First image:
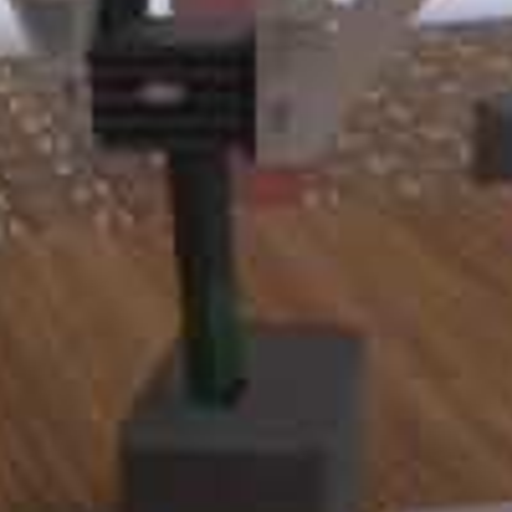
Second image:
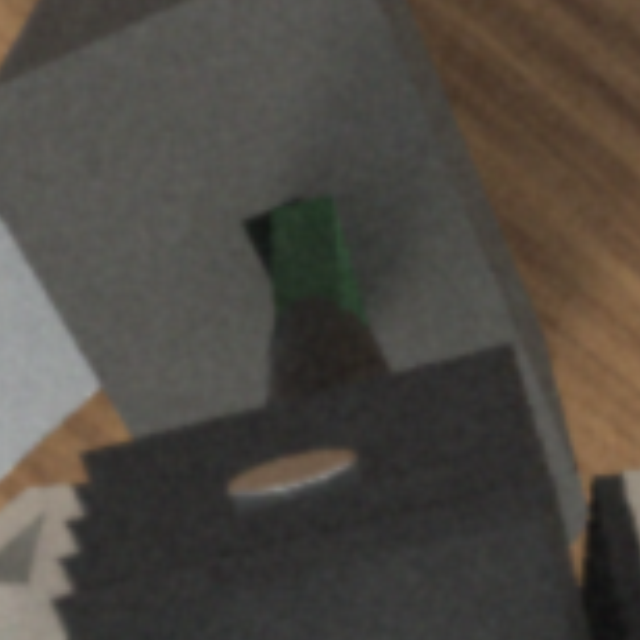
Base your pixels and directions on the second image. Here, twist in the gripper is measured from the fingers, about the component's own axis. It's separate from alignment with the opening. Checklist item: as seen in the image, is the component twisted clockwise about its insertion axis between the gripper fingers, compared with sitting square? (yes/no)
No
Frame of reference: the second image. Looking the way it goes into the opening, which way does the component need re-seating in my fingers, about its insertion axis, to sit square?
Clockwise
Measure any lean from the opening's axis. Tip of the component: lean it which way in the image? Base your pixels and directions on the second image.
Right
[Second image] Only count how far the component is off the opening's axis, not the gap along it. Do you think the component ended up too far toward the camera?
Yes
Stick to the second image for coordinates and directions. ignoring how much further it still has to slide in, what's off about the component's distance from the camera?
it's too close
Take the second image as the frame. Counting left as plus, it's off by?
-1.6 mm
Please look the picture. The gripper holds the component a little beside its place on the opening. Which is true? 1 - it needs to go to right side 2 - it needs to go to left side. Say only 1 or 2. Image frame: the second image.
2
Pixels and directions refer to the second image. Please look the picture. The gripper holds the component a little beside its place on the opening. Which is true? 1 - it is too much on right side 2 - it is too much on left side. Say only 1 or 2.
1
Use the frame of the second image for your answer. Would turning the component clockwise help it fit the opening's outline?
No.
